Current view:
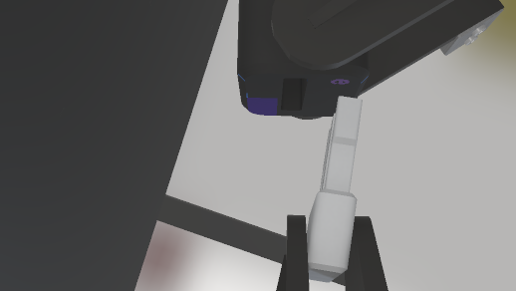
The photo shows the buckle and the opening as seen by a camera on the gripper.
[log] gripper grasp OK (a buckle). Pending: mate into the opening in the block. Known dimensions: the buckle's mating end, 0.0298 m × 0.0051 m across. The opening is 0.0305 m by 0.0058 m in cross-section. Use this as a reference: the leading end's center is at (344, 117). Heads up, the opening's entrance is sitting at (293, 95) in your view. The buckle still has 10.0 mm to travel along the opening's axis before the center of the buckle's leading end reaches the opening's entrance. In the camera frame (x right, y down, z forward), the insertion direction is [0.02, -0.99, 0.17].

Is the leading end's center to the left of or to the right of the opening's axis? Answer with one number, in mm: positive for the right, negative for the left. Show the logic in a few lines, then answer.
Leading end at (344, 117), opening at (293, 95)
Gap along the axis ≈ 10.0 mm
Pushed straight in, it lands at (344, 75)
Its miss has a component of 50.7 px to the right
Scale that way ≈ 4.07 px/mm
Offset = 50.7 / 4.07 = 12.5 mm
So: 12.5

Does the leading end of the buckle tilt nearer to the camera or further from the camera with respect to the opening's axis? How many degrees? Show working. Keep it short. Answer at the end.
If it were straight, the buckle would be seen about 76° from end-on
It's seen about 72° from end-on
Its rear end leans 76 - 72 = 4° nearer to the camera, so its leading end points further from the camera
So: Further, 4°

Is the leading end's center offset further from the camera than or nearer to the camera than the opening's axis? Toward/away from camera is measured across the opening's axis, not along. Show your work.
Leading end at (344, 117), opening at (293, 95)
Gap along the axis ≈ 10.0 mm
Pushed straight in, it lands at (344, 75)
Its miss has a component of 20.5 px nearer to the camera
Scale that way ≈ 1.17 px/mm
Offset = 20.5 / 1.17 = 17.5 mm
So: Nearer

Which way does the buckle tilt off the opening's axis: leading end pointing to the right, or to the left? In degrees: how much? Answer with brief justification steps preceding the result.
Leading end at (344, 117)
30 mm back along its center line: (325, 246)
If it were straight, that would be at (344, 248)
The difference has a component of 19.6 px to the left
At about 4.56 px/mm, that's 19.6 / 4.56 = 4.3 mm
Its rear end leans asin(4.3 / 30) = 8° that way, so its leading end points to the right
So: Right, 8°

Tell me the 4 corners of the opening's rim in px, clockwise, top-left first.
(283, 77), (308, 78), (301, 110), (280, 110)

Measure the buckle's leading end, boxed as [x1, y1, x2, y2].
[328, 95, 362, 135]

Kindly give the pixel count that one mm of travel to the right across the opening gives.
3.8

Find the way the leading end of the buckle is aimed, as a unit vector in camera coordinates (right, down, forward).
[0.17, -0.96, 0.23]
